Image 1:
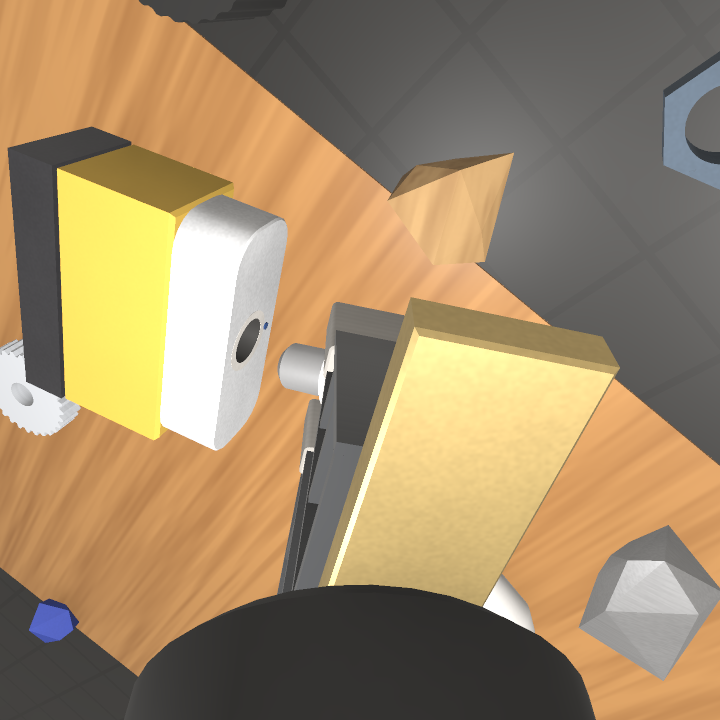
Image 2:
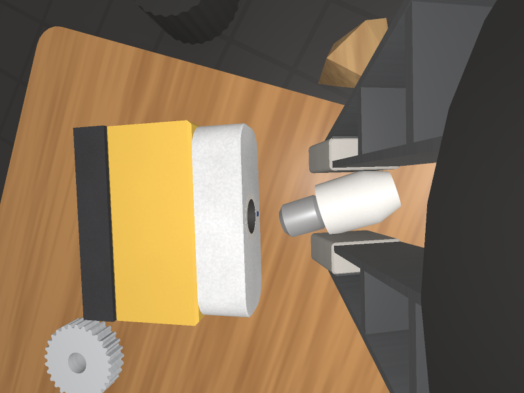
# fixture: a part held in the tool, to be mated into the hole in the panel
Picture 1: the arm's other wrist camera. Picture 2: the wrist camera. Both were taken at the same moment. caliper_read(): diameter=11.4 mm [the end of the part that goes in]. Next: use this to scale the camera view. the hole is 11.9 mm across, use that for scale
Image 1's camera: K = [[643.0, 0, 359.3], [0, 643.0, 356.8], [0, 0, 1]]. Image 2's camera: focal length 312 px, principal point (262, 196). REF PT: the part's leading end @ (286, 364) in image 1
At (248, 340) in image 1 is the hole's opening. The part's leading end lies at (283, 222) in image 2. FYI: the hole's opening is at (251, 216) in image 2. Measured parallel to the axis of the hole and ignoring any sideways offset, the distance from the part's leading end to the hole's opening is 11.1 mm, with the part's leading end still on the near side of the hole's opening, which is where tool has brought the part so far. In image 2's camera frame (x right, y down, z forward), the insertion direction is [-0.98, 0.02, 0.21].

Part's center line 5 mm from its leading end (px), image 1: (303, 368)
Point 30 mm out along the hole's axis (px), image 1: (358, 388)
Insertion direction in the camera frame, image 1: [-0.91, -0.38, 0.18]
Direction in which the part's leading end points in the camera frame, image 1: [-0.89, -0.19, 0.41]
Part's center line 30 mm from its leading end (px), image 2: (374, 195)
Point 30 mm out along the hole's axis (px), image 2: (341, 215)
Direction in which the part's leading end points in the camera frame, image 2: [-0.90, 0.30, 0.31]
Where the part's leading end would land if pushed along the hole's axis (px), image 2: (251, 222)
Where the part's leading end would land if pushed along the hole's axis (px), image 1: (247, 347)

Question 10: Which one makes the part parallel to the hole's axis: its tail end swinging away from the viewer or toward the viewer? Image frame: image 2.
Away

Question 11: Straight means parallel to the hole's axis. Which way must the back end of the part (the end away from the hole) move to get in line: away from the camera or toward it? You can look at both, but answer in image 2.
Away from the camera

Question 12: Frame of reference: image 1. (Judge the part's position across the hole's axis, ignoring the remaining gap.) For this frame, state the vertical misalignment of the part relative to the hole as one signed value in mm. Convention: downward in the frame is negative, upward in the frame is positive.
-1.7 mm
